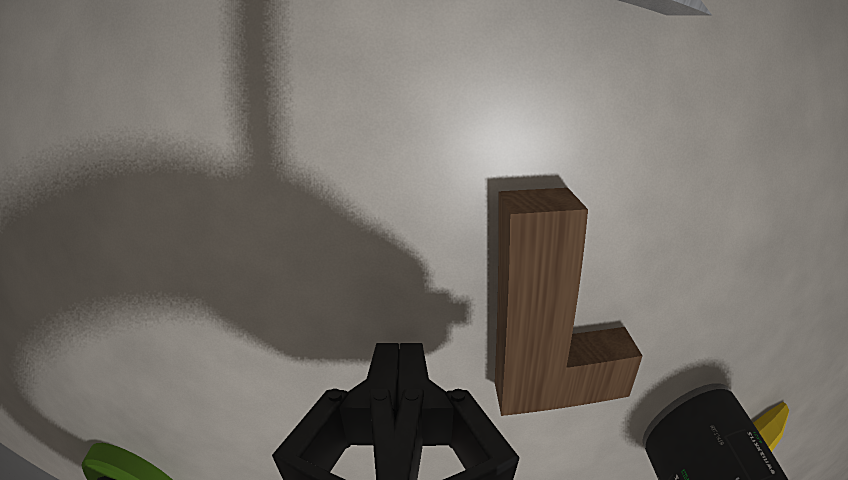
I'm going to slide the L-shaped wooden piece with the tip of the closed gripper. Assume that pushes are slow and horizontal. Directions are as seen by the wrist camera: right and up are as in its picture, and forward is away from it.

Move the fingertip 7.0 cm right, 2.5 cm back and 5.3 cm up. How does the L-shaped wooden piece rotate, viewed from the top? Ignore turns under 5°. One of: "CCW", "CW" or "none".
CW

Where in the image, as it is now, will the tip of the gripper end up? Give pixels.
[598, 228]

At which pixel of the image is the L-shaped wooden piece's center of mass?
[552, 330]

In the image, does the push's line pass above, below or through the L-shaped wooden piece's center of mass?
Above it
